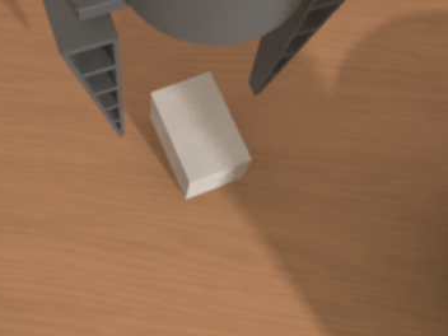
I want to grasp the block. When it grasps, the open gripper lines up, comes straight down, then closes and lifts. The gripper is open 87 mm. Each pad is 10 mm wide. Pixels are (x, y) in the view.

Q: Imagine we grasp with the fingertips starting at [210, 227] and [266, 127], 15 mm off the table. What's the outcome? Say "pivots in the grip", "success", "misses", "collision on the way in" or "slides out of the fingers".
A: slides out of the fingers
